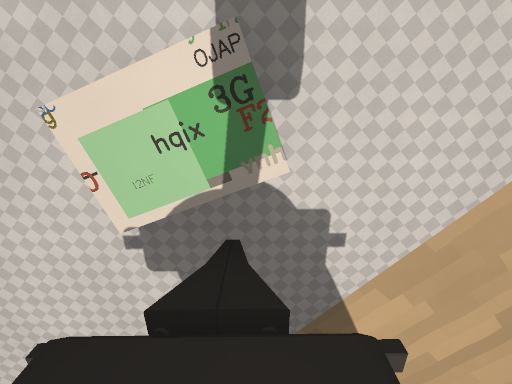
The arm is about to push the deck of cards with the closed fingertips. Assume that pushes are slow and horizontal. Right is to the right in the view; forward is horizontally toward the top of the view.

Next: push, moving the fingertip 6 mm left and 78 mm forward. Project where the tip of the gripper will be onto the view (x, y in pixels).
[215, 110]

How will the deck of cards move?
It slides, and turns counterclockwise by about 40° (seen from above).
